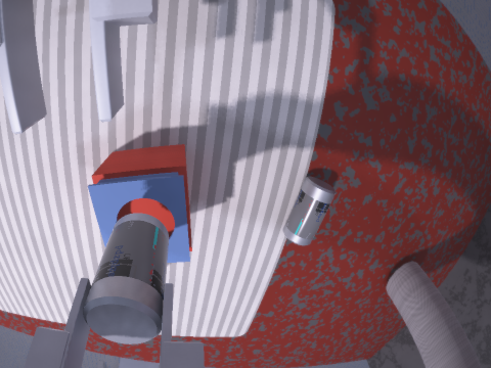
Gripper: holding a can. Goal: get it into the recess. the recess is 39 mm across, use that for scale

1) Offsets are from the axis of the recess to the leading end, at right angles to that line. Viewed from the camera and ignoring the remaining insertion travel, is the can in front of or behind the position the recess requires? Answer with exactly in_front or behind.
in_front
